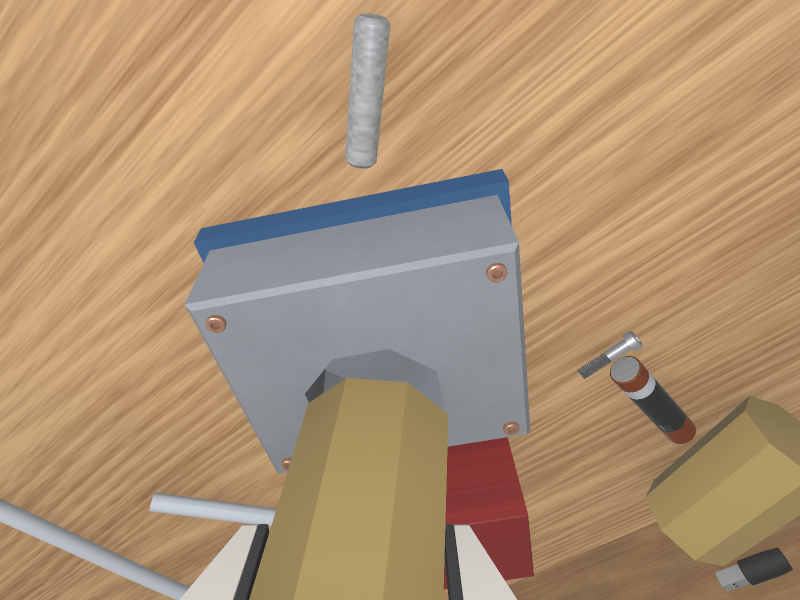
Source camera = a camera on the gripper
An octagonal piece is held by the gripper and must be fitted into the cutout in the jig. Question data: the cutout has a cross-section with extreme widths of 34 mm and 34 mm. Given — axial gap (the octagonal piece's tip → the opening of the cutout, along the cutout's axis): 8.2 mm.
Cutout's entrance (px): [376, 401]
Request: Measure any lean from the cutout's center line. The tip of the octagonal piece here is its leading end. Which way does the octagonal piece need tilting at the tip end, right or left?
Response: Left
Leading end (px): [378, 427]
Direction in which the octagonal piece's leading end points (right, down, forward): [0.10, -0.61, 0.78]
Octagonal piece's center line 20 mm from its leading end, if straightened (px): [379, 500]
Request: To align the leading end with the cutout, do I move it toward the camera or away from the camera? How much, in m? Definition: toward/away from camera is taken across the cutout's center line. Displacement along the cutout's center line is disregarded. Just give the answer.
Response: 0.0003 m toward
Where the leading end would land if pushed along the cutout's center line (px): [377, 402]
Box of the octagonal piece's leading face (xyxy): [309, 378, 447, 468]
